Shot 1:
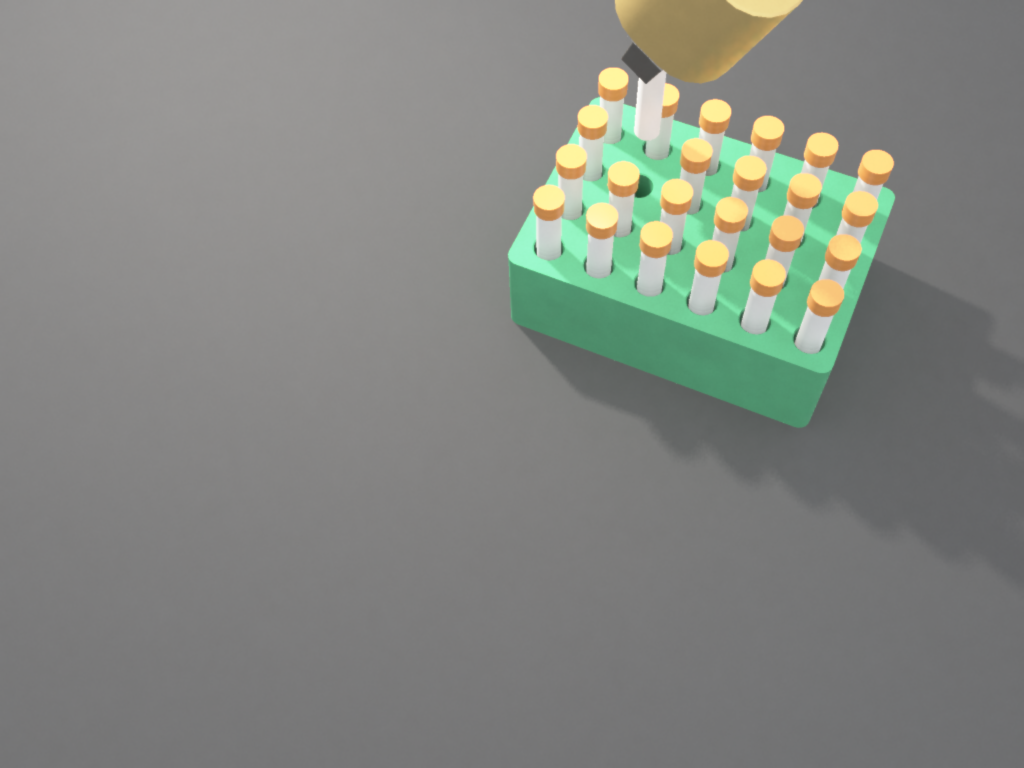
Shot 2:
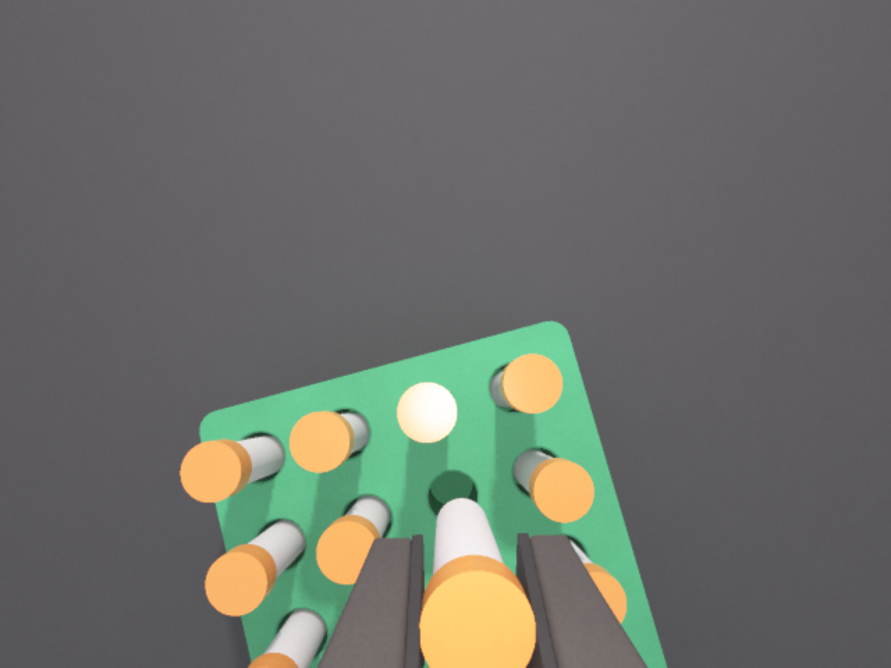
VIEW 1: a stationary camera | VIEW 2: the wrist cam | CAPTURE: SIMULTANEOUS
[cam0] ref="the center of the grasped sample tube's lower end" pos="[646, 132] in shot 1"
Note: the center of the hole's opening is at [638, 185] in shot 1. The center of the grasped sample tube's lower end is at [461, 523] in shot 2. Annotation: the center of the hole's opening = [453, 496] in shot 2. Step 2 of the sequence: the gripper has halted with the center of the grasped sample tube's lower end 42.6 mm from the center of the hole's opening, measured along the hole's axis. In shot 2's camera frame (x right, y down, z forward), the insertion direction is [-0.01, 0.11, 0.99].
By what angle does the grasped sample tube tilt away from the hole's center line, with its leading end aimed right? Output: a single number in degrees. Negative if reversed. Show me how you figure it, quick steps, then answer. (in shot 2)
Leading end at [461, 523]
50 mm back along its center line: [469, 576]
If it were straight, that would be at [471, 578]
The difference has a component of 1.5 px left
At about 5.69 px/mm, that's 1.5 / 5.69 = 0.3 mm
Its tail end leans asin(0.3 / 50) = 0° that way
Answer: 0
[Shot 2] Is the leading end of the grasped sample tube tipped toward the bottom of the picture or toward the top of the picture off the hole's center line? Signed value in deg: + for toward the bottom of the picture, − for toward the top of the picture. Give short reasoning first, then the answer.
Leading end at [461, 523]
50 mm back along its center line: [469, 576]
If it were straight, that would be at [471, 578]
The difference has a component of 1.5 px toward the top of the picture
At about 5.9 px/mm, that's 1.5 / 5.9 = 0.3 mm
Its tail end leans asin(0.3 / 50) = 0° that way
Answer: 0
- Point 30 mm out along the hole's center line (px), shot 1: [642, 149]
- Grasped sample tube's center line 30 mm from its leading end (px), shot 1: [651, 91]
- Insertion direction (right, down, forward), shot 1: [0.02, 0.48, 0.87]
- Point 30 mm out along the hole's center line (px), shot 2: [455, 513]
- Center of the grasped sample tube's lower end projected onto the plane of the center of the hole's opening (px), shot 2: [457, 498]
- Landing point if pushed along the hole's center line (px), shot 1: [640, 184]
